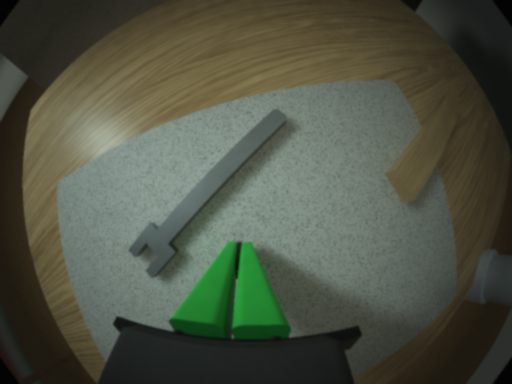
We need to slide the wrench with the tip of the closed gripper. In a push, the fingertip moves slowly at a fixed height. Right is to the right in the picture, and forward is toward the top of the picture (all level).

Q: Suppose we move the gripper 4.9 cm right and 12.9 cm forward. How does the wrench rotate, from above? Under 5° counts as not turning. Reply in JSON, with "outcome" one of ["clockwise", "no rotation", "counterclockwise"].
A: {"outcome": "no rotation"}

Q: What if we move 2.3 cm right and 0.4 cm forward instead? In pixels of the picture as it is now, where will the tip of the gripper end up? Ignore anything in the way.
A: [273, 243]

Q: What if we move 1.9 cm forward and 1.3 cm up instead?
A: [238, 222]
